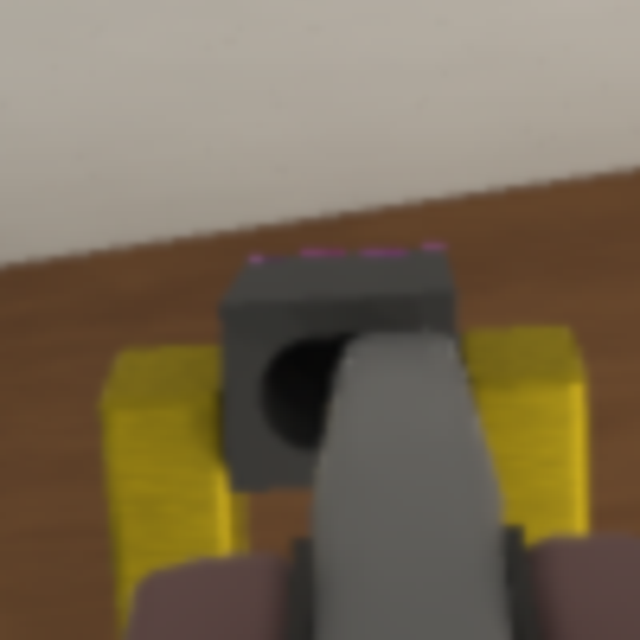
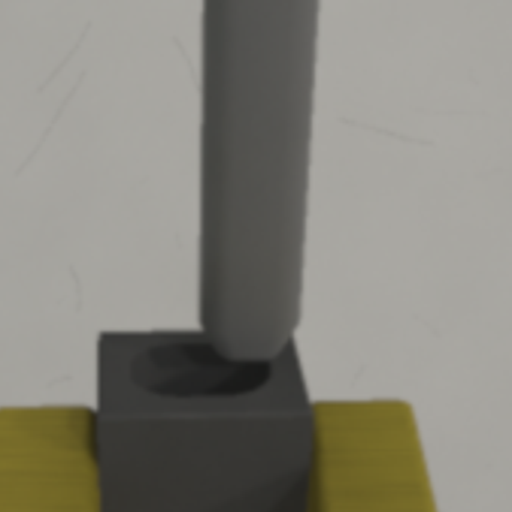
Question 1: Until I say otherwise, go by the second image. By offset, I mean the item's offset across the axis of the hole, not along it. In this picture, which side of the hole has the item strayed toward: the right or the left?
It has strayed toward the right.

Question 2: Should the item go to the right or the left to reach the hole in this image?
The left

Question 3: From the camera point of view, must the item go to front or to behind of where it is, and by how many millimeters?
To front, 3.2 mm

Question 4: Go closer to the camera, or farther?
Closer.

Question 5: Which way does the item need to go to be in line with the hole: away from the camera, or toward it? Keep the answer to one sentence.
It needs to go toward the camera.

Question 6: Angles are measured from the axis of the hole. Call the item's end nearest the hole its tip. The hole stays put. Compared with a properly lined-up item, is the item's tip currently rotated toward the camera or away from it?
The tip is rotated 2° toward the camera.

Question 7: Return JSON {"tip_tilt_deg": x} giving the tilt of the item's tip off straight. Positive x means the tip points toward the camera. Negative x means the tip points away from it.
{"tip_tilt_deg": 2}

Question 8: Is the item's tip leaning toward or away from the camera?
It's leaning toward the camera.
